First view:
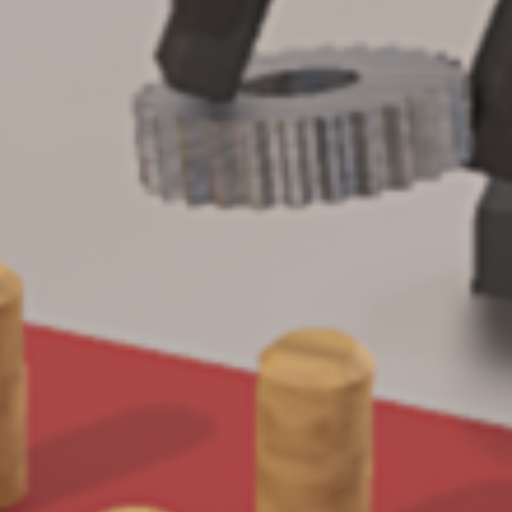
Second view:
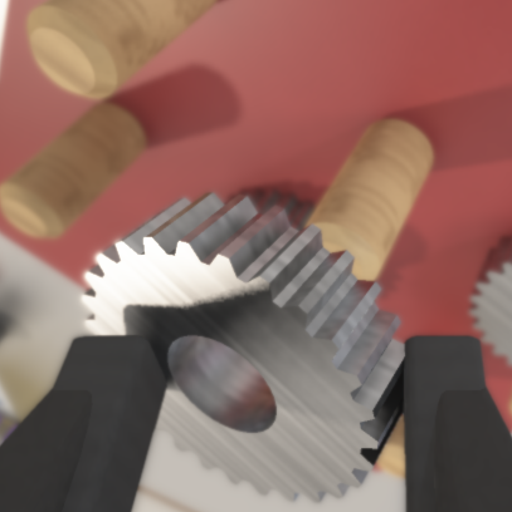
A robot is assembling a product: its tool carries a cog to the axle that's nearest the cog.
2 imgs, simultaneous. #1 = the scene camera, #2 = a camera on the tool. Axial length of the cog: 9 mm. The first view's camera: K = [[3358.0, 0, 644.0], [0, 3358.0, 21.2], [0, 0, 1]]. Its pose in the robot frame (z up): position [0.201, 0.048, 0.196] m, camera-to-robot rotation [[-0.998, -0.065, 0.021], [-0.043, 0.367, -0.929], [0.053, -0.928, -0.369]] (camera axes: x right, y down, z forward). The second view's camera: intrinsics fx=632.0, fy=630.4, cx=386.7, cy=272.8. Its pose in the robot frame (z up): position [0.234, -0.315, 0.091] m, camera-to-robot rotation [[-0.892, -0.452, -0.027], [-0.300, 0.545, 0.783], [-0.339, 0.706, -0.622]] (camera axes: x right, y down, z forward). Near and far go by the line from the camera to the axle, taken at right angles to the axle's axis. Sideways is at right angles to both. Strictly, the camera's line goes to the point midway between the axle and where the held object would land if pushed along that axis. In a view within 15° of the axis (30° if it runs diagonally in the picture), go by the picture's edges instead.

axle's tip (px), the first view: (316, 345)
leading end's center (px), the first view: (307, 165)
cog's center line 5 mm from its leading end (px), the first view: (302, 116)
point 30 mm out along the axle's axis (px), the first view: (321, 68)
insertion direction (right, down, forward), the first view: [-0.05, 0.93, 0.37]
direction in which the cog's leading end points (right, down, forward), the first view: [0.07, 0.97, 0.21]
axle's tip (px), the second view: (333, 264)
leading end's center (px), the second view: (268, 332)
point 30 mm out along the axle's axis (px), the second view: (217, 471)
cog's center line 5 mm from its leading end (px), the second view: (241, 362)
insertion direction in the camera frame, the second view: [0.34, -0.71, 0.62]
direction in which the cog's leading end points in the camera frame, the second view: [0.40, -0.55, 0.74]
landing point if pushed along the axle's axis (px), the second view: (331, 228)
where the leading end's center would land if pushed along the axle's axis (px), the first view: (304, 315)

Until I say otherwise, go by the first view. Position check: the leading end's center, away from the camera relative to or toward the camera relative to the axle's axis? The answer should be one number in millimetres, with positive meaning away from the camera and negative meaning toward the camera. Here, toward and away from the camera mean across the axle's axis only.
+6.7

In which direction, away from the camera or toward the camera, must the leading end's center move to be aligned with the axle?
toward

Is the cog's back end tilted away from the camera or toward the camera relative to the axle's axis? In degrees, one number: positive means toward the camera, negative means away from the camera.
-10

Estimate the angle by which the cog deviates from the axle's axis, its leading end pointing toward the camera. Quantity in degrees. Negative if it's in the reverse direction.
+10

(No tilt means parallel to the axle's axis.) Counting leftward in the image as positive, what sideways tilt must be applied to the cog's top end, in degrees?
-6°

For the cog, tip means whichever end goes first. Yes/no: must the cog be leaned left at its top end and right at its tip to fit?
no

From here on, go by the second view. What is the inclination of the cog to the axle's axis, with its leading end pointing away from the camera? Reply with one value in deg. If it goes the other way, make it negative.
+9

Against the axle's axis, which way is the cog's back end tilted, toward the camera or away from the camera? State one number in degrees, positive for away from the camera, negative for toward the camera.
-9

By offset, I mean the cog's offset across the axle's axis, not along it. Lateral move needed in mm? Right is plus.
2.6 mm

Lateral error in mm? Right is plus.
-2.6 mm

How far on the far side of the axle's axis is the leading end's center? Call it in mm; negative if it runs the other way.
-6.2

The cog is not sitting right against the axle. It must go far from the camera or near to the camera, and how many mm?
Far from the camera, by 6.2 mm.
